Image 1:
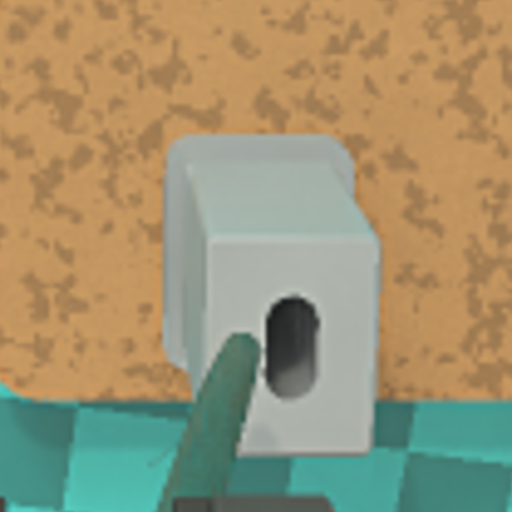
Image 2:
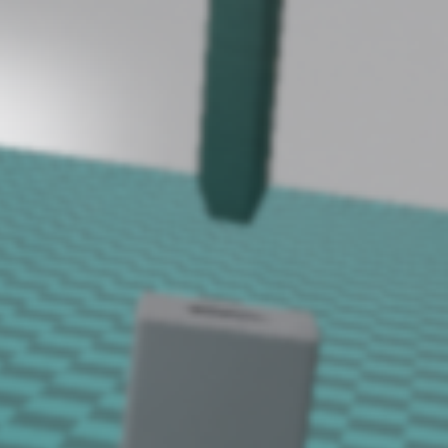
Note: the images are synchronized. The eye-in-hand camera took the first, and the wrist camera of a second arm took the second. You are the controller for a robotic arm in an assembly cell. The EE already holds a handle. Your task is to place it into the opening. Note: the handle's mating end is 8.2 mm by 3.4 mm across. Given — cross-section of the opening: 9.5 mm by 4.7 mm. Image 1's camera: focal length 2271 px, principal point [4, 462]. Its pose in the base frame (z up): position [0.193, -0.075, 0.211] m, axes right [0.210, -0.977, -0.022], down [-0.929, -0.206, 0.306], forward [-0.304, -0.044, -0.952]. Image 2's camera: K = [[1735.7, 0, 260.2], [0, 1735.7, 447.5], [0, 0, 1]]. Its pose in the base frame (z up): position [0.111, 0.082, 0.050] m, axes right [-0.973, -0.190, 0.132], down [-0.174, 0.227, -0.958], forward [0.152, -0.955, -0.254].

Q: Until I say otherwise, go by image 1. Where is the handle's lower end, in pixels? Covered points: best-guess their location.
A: [231, 367]
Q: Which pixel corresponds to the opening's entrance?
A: [291, 348]
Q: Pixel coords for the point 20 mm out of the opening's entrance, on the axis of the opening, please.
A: [315, 413]
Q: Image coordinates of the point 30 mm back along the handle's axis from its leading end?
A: [204, 456]
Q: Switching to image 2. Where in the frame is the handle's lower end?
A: [229, 220]
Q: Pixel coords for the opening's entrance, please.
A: [228, 313]
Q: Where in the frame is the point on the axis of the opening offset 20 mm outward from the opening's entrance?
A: [252, 133]
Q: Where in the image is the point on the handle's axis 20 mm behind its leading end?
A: [243, 30]
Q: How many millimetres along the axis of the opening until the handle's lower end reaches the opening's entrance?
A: 11 mm
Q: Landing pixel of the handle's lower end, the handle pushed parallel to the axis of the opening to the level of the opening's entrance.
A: [216, 322]
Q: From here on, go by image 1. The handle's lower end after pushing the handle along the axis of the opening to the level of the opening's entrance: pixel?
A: [222, 333]
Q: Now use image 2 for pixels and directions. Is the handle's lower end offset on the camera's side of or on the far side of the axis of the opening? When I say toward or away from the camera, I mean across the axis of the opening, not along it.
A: camera's side
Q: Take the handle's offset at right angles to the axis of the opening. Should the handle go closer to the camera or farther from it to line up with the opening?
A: Farther
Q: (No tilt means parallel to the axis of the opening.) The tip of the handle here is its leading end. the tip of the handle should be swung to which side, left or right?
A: left
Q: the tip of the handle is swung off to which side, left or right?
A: right
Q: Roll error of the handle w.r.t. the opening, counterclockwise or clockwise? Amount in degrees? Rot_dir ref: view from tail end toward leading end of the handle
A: clockwise, 25 degrees
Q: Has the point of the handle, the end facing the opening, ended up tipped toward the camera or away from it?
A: Away from it
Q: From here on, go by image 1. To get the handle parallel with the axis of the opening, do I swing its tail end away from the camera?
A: yes
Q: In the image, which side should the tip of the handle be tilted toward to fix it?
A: Left
